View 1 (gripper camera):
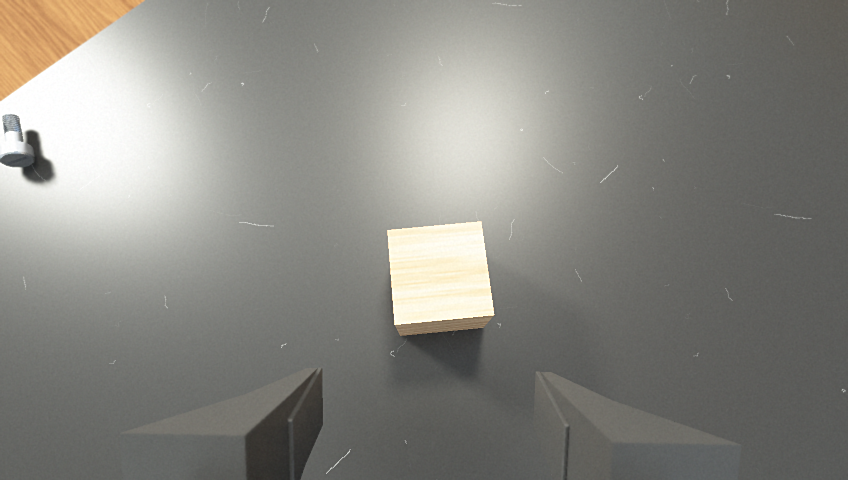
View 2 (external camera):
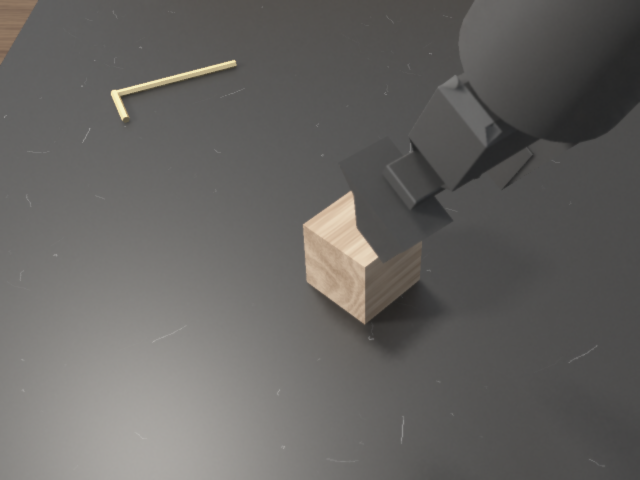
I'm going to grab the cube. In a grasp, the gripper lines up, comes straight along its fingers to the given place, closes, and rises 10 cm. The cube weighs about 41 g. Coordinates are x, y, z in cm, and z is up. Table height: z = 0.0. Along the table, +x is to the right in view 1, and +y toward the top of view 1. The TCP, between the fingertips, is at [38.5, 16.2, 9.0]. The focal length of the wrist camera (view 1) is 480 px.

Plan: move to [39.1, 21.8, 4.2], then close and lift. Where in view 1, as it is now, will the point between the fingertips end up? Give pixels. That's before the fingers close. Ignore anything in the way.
[442, 256]

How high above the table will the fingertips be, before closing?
4.2 cm

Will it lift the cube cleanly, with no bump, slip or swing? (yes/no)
yes
